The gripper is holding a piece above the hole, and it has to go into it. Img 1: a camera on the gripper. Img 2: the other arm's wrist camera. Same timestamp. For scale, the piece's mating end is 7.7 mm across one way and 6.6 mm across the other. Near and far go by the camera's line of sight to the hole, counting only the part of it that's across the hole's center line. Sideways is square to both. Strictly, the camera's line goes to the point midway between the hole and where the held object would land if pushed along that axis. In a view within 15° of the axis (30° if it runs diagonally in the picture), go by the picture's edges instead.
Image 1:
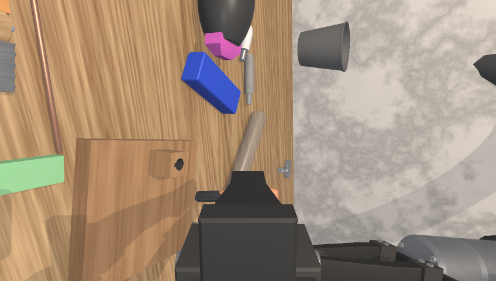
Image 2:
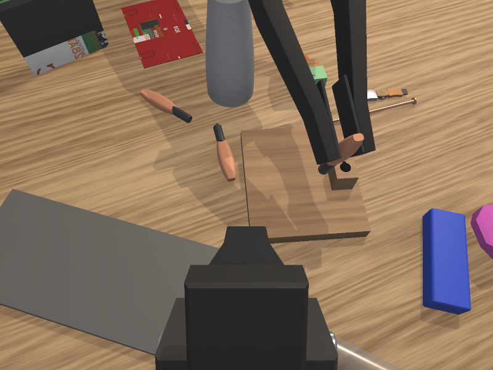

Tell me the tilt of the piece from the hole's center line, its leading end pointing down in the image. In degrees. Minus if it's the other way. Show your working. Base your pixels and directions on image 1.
Leading end at (197,196)
30 mm back along its center line: (245,195)
If it were straight, that would be at (241,205)
The difference has a component of 9.9 px up in the image
At about 1.79 px/mm, that's 9.9 / 1.79 = 5.5 mm
Its rear end leans asin(5.5 / 30) = 11° that way, so its leading end points down in the image
So: 11
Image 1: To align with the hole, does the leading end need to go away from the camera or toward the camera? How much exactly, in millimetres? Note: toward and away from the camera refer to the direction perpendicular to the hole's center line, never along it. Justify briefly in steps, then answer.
Image 1: leading end at (197,196), hole at (179,164)
Image 2: leading end at (322,170), hole at (345,167)
Let g be the gap along the axis, d the offset away from image 1's camera, and s the offset downward in image 1
s ≈ 16.9 mm
In image 1 it looks 13.6 mm out along the axis: 0.79 g + 0.61 d - 0.04 s = 13.6
In image 2 it looks -7.5 mm out along the axis: 0.58 g - 0.76 d - 0.29 s = -7.5
Solving: g = 9.7 mm, d = 10.8 mm
So: 10.8 mm toward
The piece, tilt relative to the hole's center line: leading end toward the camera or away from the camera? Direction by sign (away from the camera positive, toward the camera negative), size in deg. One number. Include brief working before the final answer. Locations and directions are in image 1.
Leading end at (197,196)
30 mm back along its center line: (245,195)
If it were straight, that would be at (241,205)
The difference has a component of 3.6 px away from the camera
At about 0.74 px/mm, that's 3.6 / 0.74 = 4.9 mm
Its rear end leans asin(4.9 / 30) = 9° that way, so its leading end points toward the camera
So: -9
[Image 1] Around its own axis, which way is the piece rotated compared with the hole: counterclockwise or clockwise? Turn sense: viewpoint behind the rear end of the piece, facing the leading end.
counterclockwise
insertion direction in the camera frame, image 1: [-0.90, -0.09, 0.43]
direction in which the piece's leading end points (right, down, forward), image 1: [-0.97, 0.06, 0.24]
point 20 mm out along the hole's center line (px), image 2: (353,150)
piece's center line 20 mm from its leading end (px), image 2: (335,158)
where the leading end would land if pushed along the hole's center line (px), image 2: (319,177)
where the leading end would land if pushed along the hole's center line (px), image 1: (184,193)
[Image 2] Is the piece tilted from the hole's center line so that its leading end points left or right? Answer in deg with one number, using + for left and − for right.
13
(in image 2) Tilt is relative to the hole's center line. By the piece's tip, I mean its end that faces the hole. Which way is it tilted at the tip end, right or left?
left
